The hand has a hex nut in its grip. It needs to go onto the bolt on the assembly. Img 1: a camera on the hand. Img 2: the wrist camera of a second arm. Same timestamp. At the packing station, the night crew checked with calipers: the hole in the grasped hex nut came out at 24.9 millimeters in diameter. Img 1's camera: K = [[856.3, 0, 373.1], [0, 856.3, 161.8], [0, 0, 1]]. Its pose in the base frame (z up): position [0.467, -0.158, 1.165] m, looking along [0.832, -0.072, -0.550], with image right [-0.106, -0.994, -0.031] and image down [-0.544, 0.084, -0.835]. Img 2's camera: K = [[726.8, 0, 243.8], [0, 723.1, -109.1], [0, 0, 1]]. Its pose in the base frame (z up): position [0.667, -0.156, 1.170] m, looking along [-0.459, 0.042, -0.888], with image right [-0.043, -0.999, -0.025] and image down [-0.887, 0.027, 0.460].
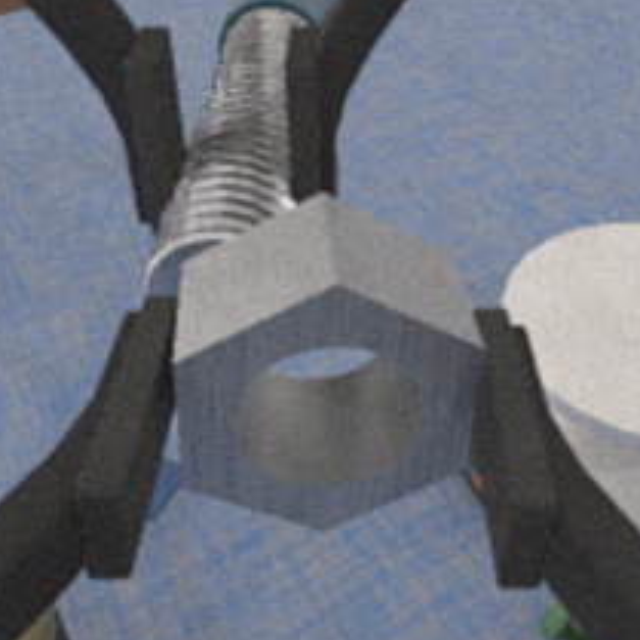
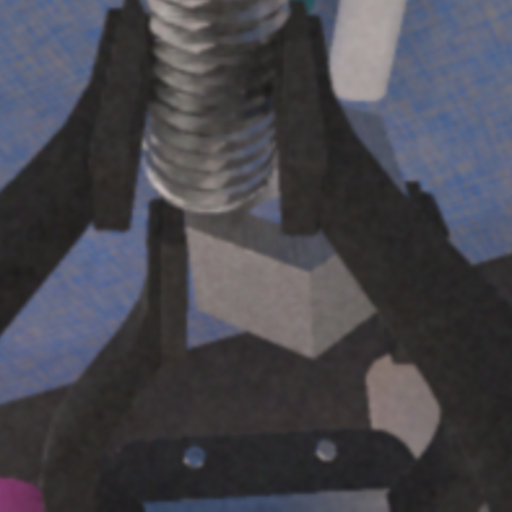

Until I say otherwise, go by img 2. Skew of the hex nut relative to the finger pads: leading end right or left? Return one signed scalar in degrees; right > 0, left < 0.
-7
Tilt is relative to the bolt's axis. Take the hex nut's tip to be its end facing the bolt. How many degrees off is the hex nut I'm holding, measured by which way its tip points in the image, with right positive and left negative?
-7°
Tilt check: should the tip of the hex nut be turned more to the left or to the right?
right
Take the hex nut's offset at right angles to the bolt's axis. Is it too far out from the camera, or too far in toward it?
Too far out from the camera, 2.8 mm.
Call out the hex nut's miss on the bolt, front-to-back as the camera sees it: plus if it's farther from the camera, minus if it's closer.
+2.8 mm
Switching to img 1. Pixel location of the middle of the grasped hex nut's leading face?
(318, 317)
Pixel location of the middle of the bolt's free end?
(219, 298)
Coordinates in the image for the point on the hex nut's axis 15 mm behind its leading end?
(326, 390)
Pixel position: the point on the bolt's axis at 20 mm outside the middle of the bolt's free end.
(198, 396)
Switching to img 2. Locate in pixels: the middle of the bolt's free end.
(209, 162)
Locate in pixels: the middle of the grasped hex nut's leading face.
(291, 166)
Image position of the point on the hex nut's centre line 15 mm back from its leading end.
(294, 225)
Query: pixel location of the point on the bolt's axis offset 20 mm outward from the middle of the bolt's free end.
(206, 241)
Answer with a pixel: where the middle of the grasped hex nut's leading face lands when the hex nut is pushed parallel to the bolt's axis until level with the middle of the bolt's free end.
(292, 156)
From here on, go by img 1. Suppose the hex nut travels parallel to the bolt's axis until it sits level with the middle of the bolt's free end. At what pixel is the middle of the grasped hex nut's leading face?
(318, 306)
